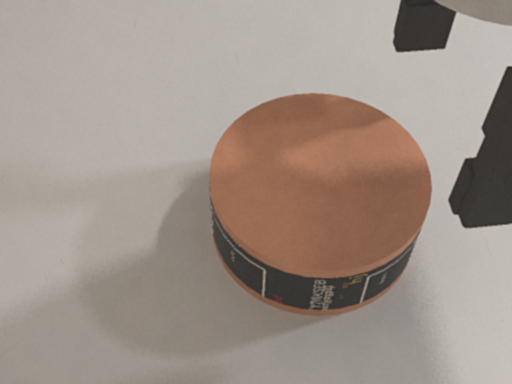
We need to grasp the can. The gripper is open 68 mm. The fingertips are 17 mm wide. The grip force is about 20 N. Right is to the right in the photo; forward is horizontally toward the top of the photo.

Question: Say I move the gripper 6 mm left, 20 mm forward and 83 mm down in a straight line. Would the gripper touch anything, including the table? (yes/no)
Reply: yes
